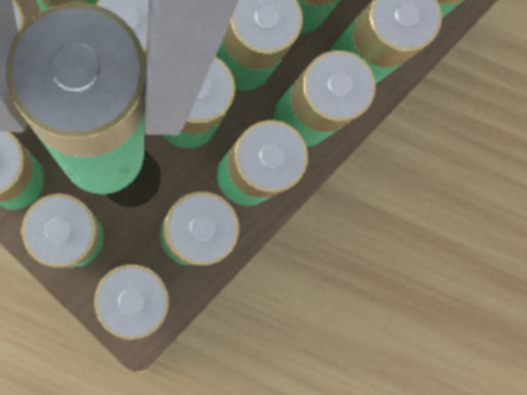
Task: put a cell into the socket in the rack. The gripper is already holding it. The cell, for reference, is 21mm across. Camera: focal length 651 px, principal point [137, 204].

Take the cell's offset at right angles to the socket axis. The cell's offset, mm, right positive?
-7 mm
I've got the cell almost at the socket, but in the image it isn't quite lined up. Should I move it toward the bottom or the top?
top
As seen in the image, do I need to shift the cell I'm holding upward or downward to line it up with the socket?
upward
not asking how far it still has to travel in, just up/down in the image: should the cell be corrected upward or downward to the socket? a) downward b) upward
b
